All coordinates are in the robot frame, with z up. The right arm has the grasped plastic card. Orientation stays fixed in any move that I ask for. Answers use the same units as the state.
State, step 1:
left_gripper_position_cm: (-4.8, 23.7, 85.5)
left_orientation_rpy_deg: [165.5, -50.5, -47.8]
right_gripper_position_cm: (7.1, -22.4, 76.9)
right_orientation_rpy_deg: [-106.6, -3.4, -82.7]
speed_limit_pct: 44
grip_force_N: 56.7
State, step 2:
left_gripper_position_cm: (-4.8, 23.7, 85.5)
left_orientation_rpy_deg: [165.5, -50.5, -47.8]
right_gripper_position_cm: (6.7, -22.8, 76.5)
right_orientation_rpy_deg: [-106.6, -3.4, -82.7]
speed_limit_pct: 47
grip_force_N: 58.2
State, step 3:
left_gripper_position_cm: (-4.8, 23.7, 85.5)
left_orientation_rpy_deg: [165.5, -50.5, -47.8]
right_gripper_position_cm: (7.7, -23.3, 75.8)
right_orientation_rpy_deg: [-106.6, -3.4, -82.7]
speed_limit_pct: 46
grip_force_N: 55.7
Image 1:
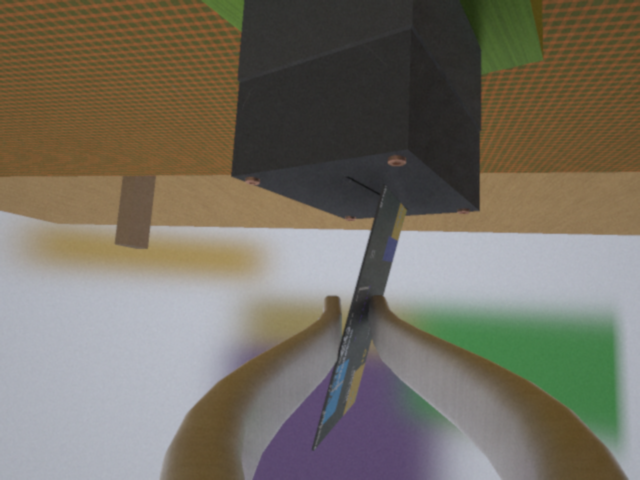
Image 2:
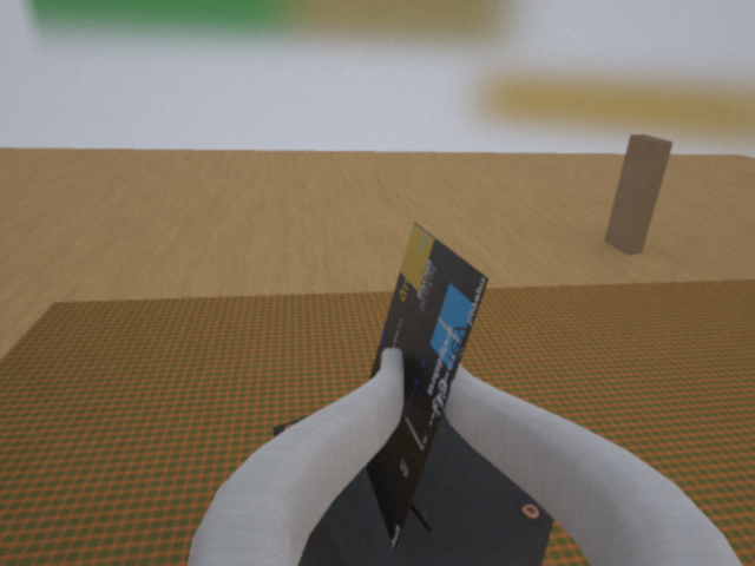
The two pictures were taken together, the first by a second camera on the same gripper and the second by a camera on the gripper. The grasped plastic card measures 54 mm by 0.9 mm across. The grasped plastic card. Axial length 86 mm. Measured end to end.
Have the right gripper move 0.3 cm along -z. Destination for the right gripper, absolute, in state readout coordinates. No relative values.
(7.7, -23.3, 75.5)
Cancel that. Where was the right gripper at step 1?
(7.1, -22.4, 76.9)
